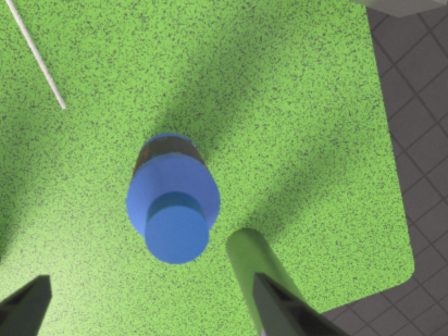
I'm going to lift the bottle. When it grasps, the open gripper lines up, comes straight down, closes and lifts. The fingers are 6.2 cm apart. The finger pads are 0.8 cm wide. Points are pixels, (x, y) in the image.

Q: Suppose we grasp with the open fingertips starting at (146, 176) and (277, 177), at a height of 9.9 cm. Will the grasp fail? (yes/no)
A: yes
